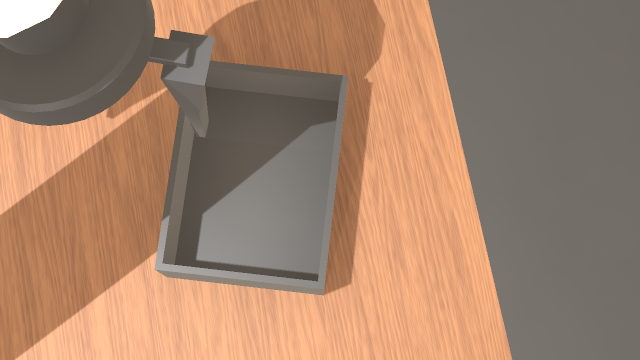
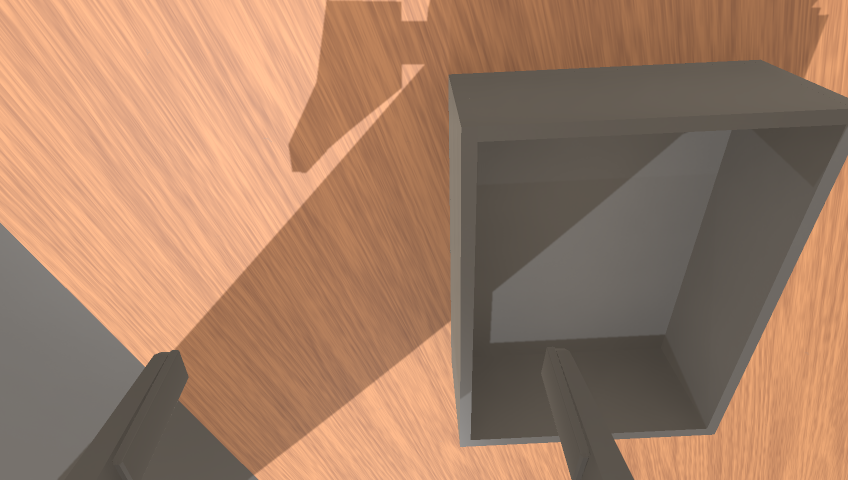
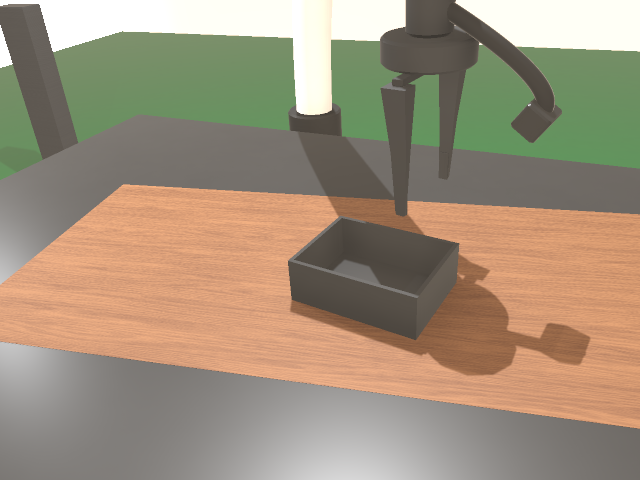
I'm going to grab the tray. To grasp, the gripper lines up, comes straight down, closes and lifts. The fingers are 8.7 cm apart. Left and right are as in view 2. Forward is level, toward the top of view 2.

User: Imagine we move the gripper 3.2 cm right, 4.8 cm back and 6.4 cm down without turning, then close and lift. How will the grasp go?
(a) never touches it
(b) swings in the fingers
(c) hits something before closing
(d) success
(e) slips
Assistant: d

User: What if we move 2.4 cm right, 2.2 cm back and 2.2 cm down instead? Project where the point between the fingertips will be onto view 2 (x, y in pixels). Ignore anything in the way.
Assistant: (455, 355)

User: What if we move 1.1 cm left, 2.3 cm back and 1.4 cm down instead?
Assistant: (337, 381)

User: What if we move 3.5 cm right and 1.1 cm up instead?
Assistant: (516, 393)
